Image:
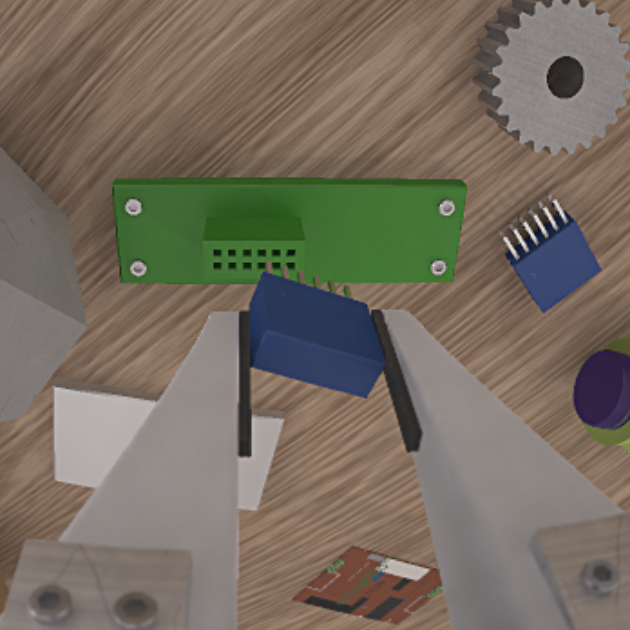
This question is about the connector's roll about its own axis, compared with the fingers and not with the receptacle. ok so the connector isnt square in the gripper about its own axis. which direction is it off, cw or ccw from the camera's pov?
cw
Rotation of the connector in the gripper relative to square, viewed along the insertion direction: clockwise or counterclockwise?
Clockwise
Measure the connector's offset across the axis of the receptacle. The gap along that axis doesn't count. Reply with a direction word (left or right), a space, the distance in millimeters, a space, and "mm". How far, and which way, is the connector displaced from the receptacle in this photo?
right 10.6 mm
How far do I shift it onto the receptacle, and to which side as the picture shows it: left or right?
10.6 mm to the left
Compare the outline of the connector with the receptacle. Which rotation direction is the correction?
Counterclockwise
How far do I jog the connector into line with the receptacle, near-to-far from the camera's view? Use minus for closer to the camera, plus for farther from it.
+3.4 mm
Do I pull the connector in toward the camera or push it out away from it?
Push it out away from the camera, 3.4 mm.
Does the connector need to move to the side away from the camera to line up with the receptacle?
Yes
